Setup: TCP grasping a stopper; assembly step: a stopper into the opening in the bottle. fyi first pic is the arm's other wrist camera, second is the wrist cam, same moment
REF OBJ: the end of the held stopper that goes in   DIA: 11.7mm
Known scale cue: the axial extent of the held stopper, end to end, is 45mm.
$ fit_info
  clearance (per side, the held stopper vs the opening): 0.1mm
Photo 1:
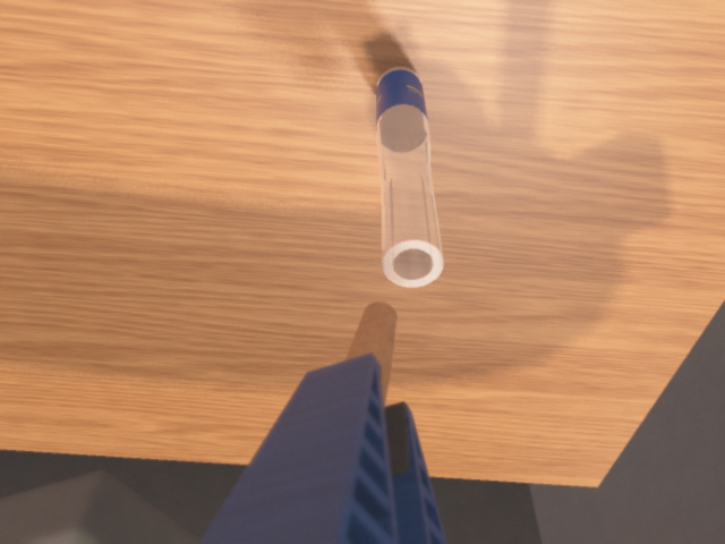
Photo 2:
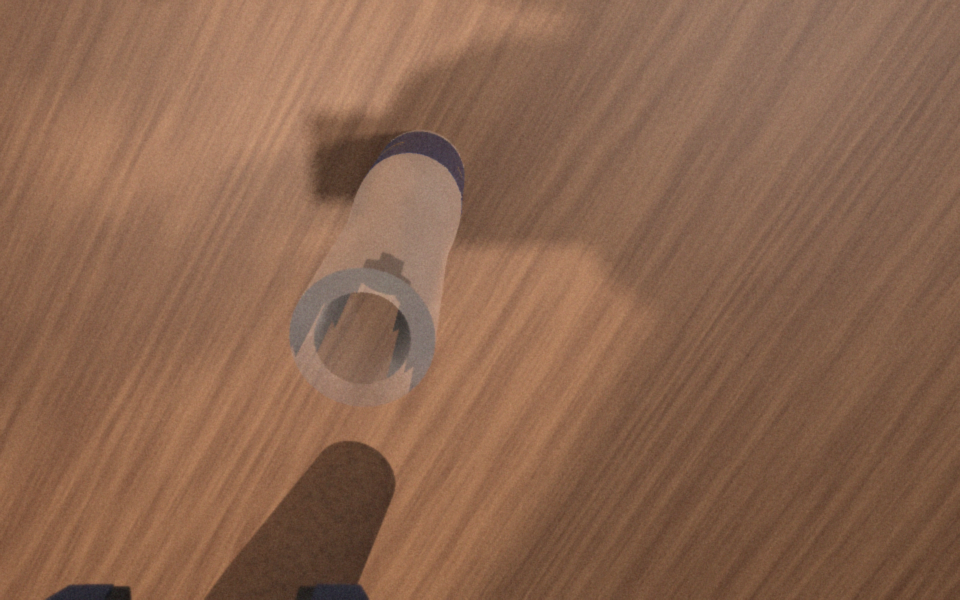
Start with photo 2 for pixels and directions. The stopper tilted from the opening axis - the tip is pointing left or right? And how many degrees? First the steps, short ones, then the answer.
Tip at x=354, y=478
20 mm back along its center line: x=289, y=589
If it were straight, that would be at x=328, y=576
The difference has a component of 33.8 px left
At about 10.9 px/mm, that's 33.8 / 10.9 = 3.1 mm
Its back end leans asin(3.1 / 20) = 9° that way, so its tip points right
So: right, 9 degrees

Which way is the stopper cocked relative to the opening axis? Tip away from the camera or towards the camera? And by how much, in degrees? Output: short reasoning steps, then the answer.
Tip at x=354, y=478
20 mm back along its center line: x=289, y=589
If it were straight, that would be at x=328, y=576
The difference has a component of 25.4 px away from the camera
At about 9.54 px/mm, that's 25.4 / 9.54 = 2.7 mm
Its back end leans asin(2.7 / 20) = 8° that way, so its tip points towards the camera
So: towards, 8 degrees

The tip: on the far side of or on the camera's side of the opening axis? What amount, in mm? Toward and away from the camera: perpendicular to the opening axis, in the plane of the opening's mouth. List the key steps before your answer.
Photo 2: tip at x=354, y=478, opening at x=362, y=338
Photo 1: tip at x=380, y=315, opening at x=412, y=264
Let g be the gap along the axis, d the offset away from photo 2's camera, and s the offset to the right in photo 2
s ≈ 3.9 mm
In photo 2 it looks 14.9 mm out along the axis: 0.33 g + 0.94 d - 0.04 s = 14.9
In photo 1 it looks 13.5 mm out along the axis: 0.64 g + 0.01 d + 0.77 s = 13.5
Solving: g = 16.2 mm, d = 10.3 mm
So: far side, 10.3 mm

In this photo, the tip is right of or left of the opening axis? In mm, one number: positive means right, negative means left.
+3.9
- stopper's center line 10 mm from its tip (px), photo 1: x=374, y=337
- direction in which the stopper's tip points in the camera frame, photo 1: [0.17, -0.53, 0.83]
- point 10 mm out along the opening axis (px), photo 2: x=352, y=366
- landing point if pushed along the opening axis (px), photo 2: x=369, y=420
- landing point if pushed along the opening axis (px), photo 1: x=379, y=277

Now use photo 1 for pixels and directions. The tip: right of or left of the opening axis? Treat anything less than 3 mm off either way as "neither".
left

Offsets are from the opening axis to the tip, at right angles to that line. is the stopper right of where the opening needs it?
no
